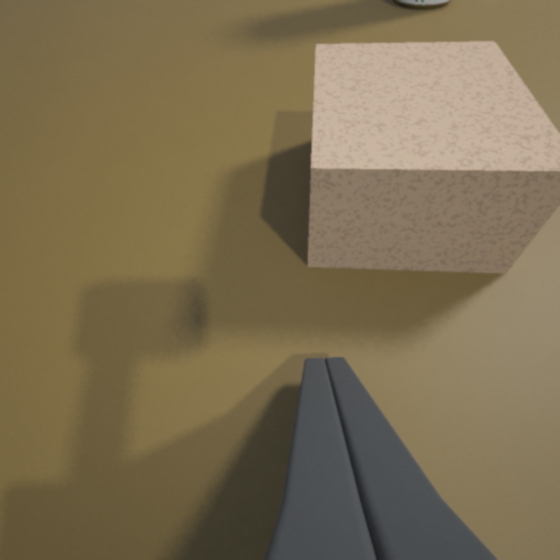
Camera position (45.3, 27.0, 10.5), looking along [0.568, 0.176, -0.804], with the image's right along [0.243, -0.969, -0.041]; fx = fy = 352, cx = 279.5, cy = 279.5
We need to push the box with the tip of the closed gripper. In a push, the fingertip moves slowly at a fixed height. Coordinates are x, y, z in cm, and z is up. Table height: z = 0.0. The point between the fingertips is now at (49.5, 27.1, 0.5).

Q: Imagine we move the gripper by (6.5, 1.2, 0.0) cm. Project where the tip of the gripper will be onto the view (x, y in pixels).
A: (323, 213)

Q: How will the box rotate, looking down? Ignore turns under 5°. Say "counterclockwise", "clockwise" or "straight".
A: clockwise
